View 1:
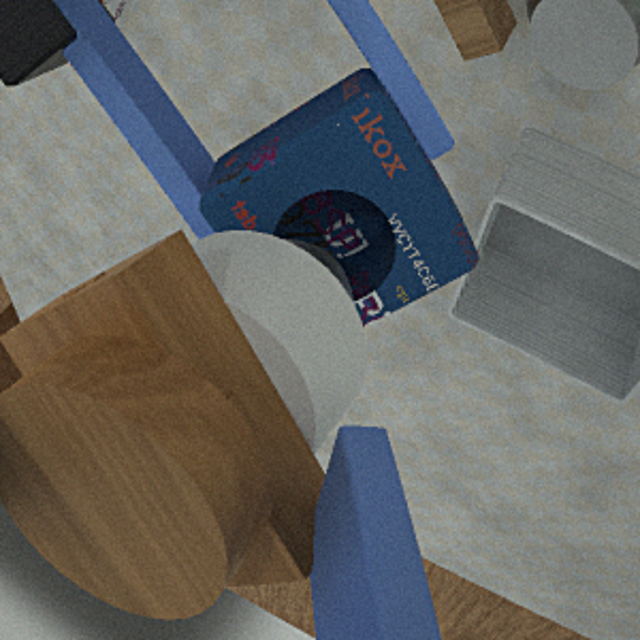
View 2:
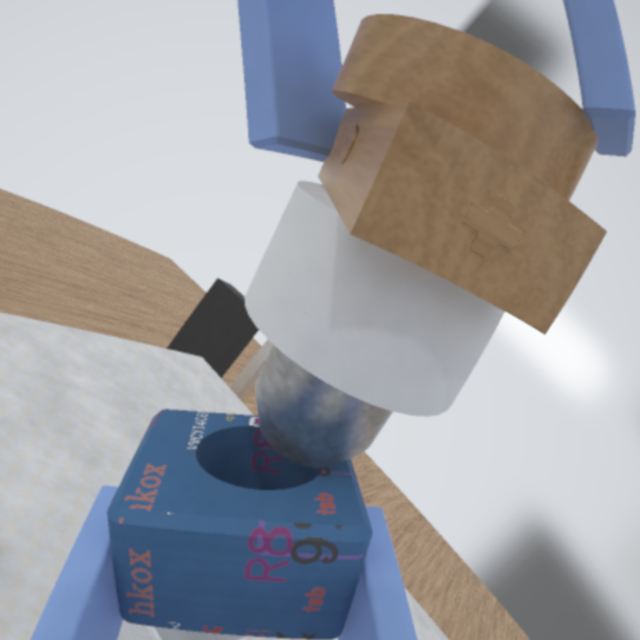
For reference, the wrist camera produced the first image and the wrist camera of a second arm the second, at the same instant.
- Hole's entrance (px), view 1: [333, 249]
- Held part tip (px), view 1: [306, 284]
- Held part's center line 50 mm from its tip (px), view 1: [156, 447]
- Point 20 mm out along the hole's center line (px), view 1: [335, 303]
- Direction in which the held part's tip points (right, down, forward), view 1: [0.54, -0.42, 0.73]
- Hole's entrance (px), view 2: [260, 454]
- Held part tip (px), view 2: [301, 434]
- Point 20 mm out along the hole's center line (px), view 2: [270, 342]
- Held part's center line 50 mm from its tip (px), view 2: [443, 161]
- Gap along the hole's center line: 3.4 mm
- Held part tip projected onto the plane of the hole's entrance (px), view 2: [299, 451]
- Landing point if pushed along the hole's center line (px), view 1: [306, 275]
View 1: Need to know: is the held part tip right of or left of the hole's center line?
Left
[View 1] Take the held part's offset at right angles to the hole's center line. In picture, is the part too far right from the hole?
No
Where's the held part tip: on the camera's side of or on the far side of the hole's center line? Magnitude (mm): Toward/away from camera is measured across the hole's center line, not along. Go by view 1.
Far side, 5.3 mm
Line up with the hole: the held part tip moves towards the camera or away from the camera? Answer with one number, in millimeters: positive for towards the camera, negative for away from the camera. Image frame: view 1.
+5.3
